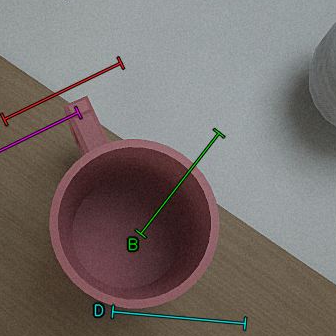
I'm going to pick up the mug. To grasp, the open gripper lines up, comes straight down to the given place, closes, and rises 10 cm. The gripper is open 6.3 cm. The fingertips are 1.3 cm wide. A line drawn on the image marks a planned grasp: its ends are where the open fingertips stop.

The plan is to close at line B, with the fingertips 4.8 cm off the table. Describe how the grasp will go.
It's held firmly, and lifts cleanly.
